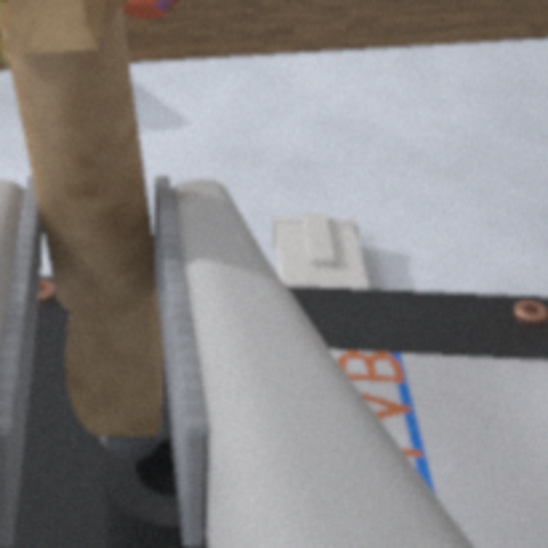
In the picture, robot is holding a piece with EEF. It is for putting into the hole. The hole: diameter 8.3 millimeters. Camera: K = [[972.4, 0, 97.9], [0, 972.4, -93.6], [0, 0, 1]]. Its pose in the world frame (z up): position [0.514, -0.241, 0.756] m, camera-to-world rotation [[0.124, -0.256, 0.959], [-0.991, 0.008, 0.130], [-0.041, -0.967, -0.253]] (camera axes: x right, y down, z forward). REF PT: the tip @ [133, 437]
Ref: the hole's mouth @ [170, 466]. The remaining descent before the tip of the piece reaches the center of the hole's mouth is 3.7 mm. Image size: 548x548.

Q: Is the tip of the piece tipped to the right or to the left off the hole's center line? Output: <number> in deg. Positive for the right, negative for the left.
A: 5

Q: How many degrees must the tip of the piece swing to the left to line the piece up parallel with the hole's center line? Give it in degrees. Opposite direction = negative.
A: 5

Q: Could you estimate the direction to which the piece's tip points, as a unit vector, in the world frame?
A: [0.17, -0.07, -0.98]

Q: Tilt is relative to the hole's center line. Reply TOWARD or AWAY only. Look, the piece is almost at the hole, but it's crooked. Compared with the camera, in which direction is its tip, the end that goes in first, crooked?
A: AWAY

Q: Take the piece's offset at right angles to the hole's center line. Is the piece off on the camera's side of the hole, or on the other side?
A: the other side

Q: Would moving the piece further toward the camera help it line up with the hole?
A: Yes

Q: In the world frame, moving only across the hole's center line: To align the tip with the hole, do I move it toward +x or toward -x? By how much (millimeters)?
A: 0.2 mm -x
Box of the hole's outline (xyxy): [135, 439, 205, 496]
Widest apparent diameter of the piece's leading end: 51 px
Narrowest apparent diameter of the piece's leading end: 45 px
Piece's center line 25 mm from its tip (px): [106, 278]
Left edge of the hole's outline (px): [135, 467]
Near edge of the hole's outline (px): [171, 496]
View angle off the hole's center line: 45°
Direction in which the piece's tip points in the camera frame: [0.13, 0.91, 0.40]
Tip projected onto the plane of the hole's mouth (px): [134, 462]
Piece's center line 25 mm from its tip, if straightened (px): [126, 251]
